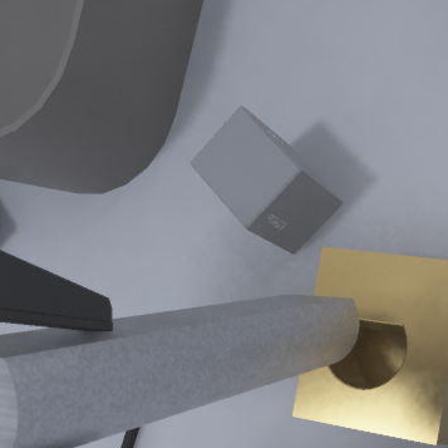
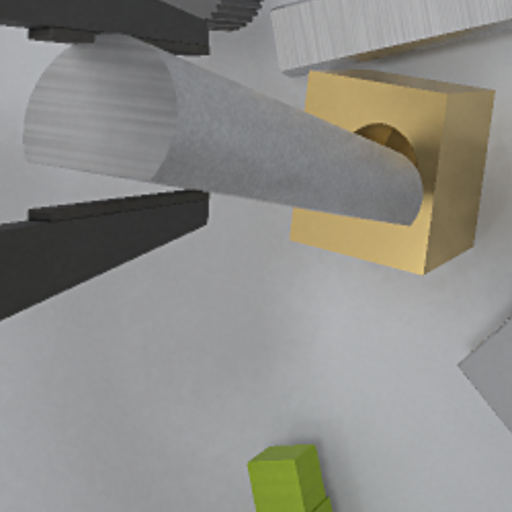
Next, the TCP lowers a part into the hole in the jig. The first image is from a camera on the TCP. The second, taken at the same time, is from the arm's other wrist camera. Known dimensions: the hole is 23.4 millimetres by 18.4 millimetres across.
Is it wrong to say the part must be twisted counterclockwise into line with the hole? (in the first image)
Yes
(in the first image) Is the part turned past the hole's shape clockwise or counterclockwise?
counterclockwise
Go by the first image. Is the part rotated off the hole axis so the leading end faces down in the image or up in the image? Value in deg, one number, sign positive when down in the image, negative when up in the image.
-15.1
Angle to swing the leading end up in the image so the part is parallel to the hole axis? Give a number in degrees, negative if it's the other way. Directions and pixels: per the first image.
-15.1
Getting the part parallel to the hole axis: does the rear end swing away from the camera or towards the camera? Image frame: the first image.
Towards
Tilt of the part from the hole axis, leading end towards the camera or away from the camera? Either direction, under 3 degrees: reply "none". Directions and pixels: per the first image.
none
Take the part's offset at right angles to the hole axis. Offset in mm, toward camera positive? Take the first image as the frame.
-8.8 mm
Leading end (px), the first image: (319,321)
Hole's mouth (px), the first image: (364,345)
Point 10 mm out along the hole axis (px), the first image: (351,341)
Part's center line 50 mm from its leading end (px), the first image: (199,347)
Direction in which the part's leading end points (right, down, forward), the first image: [0.47, -0.17, 0.87]
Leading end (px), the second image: (378,194)
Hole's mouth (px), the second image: (376,167)
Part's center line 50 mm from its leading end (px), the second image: (288,170)
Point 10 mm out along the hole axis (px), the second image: (358,172)
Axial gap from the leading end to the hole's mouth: 13.8 mm
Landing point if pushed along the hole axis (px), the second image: (402,186)
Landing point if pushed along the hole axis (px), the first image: (338,328)
